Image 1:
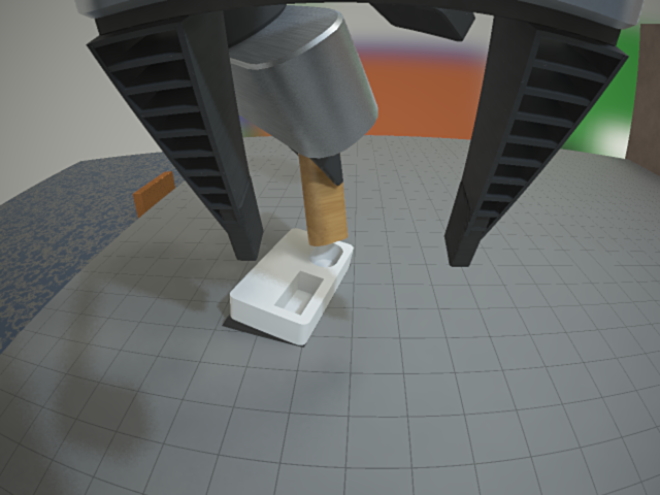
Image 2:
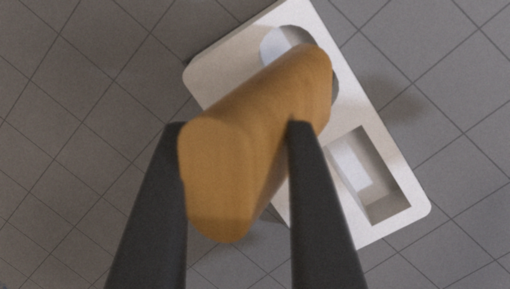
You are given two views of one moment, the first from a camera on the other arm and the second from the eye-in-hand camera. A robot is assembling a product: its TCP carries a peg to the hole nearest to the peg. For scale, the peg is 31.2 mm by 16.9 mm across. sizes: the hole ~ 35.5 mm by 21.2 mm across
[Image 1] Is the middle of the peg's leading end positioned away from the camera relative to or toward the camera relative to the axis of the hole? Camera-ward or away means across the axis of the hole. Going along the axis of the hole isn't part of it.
toward
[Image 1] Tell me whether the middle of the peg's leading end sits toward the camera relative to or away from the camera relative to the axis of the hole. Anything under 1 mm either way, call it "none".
toward
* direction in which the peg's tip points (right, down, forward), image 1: [0.10, 0.95, 0.30]
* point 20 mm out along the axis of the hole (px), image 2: x=300, y=88
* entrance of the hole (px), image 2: x=299, y=71
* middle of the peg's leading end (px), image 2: x=306, y=89
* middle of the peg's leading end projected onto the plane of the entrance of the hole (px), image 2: x=305, y=78
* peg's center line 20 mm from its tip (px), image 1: x=325, y=212
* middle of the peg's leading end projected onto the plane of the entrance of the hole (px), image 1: x=325, y=256
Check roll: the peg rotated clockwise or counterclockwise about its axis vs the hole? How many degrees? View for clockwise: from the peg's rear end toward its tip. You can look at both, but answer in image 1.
clockwise, 33 degrees
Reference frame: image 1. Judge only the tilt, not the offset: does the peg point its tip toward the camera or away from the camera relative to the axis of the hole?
toward
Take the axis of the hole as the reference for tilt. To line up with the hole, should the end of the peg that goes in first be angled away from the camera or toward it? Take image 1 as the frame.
away
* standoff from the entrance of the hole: 14.2 mm
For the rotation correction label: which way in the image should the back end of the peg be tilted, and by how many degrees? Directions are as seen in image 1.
Right, 15°
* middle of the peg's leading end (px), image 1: x=328, y=240
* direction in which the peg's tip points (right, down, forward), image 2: [0.39, -0.40, 0.83]
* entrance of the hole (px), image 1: x=326, y=254
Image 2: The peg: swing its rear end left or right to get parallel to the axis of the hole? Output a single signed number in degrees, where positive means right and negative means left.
20
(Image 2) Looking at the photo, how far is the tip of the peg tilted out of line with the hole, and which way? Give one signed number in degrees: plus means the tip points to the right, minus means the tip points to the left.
20°
